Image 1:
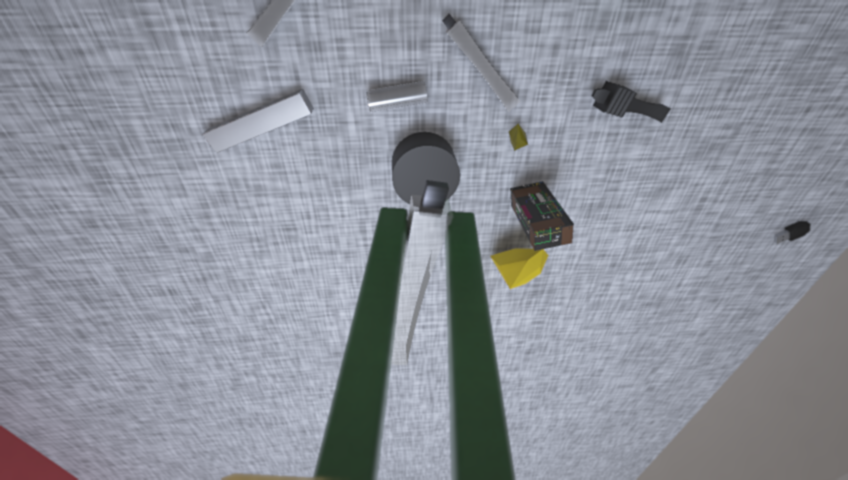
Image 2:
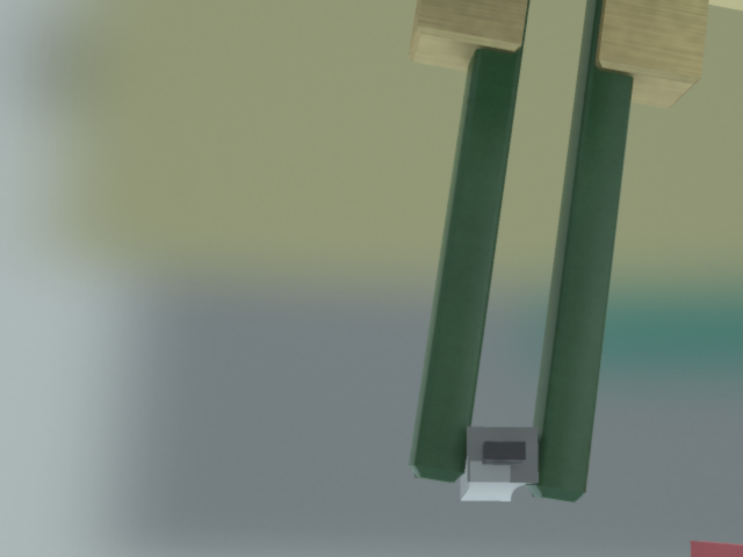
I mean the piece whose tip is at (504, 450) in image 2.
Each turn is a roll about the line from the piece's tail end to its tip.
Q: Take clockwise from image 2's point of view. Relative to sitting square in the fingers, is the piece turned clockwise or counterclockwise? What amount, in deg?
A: counterclockwise, 8 degrees
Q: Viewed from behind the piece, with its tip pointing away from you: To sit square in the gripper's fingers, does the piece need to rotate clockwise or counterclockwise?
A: counterclockwise
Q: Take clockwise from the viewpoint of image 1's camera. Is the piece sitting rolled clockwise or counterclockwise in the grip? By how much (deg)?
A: counterclockwise, 8 degrees
